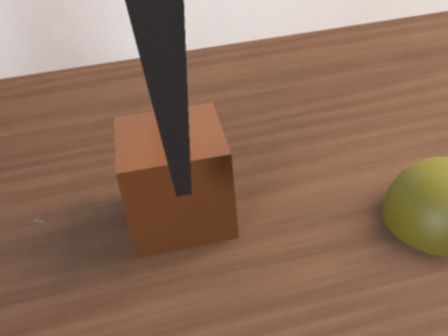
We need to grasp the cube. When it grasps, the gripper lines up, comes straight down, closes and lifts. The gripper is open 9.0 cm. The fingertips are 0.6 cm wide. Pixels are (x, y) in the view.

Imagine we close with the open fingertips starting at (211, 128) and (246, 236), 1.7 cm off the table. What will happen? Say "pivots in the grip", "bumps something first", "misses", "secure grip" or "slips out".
secure grip
